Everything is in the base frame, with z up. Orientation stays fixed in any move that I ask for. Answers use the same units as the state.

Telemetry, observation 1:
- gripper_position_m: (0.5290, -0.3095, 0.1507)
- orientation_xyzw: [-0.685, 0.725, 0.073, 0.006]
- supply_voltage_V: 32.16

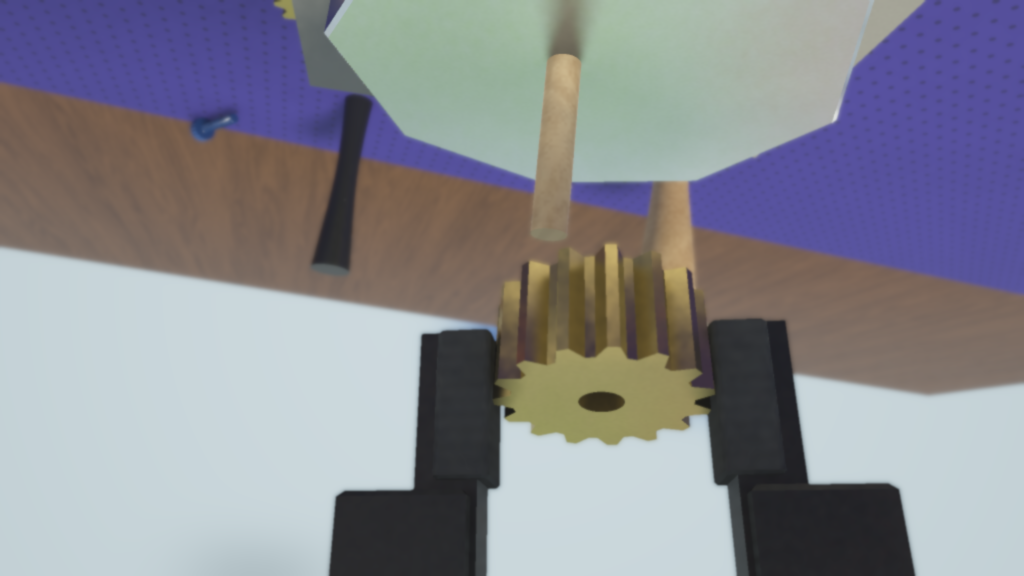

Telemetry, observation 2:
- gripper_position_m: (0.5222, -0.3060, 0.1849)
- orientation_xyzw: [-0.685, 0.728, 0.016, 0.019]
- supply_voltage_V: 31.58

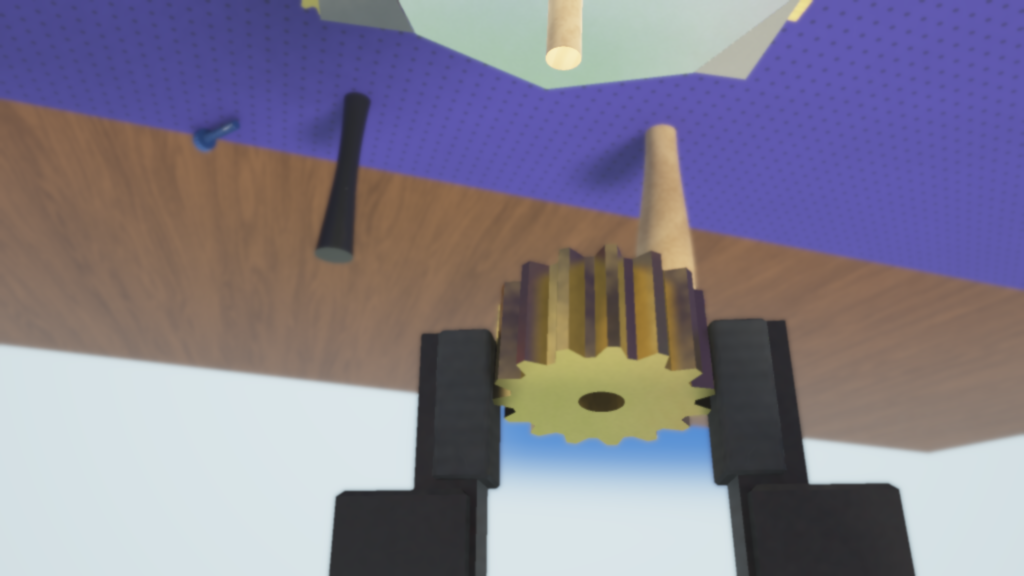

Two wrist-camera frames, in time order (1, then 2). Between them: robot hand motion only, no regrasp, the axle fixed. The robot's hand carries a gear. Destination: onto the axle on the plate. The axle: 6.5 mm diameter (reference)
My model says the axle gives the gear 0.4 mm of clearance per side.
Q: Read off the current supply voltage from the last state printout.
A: 31.58 V
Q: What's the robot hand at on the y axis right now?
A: -0.3060 m
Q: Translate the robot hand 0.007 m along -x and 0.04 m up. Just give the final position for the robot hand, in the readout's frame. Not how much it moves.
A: (0.5152, -0.3060, 0.2249)
